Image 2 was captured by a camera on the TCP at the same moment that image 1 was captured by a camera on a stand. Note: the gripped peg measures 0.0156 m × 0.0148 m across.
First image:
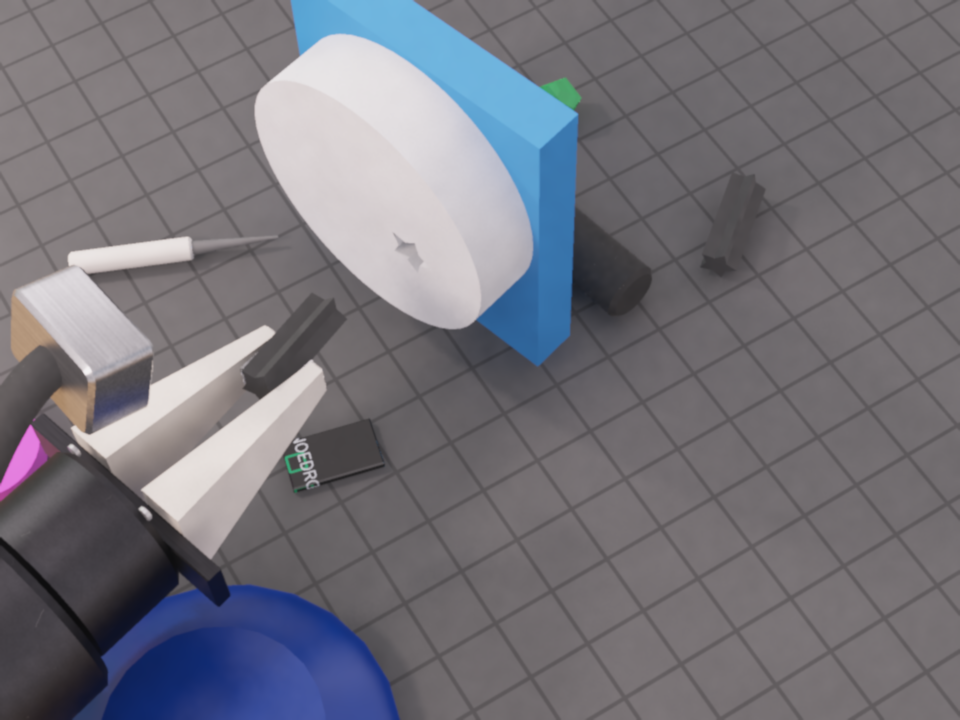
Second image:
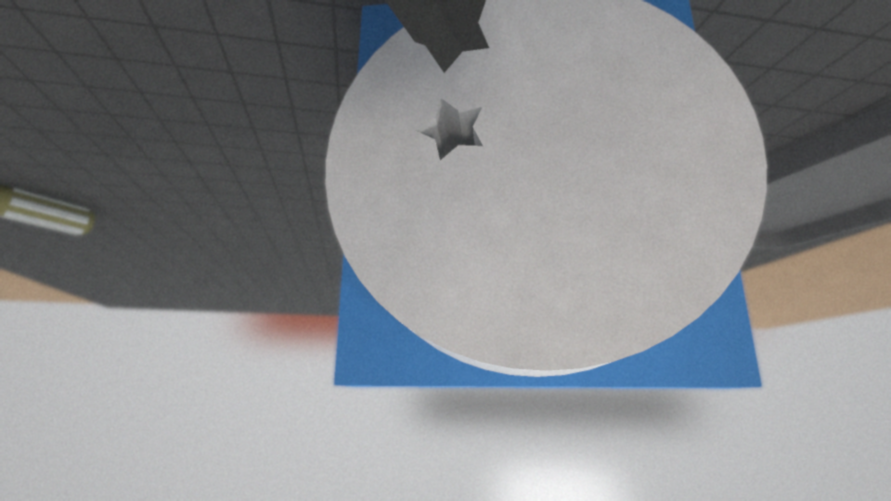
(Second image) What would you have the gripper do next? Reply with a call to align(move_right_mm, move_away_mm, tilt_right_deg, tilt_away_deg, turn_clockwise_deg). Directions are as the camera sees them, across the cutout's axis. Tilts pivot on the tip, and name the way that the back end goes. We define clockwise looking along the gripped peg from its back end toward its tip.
align(-3.7, 3.3, 13, 10, 1)
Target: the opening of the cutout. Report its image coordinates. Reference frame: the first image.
(409,253)
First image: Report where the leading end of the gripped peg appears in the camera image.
(327,309)
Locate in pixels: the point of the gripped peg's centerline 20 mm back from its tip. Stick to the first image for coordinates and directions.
(295,345)
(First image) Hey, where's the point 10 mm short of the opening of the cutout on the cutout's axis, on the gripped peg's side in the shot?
(390,271)
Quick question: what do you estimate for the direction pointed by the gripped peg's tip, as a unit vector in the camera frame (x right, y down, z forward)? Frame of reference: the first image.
[0.50, -0.64, 0.59]
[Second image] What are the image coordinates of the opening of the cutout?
(452,127)
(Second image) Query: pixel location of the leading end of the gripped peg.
(454,32)
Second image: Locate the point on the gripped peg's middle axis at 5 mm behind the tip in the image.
(446,17)
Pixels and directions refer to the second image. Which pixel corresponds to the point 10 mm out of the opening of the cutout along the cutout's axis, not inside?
(448,106)
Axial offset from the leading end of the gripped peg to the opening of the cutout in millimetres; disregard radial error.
37.5 mm
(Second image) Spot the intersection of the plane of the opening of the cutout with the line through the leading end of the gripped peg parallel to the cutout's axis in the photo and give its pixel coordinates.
(467,136)
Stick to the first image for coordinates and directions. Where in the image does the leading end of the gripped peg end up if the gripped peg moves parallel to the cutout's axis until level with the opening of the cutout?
(401,243)
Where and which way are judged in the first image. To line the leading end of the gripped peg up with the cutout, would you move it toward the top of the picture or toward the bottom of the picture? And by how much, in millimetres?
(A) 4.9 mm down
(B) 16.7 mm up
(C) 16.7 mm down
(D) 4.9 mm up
A
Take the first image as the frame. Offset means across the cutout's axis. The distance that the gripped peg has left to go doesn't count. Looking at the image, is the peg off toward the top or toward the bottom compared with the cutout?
It's off toward the top of the image.
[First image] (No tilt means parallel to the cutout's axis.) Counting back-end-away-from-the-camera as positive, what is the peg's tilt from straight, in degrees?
-16 degrees
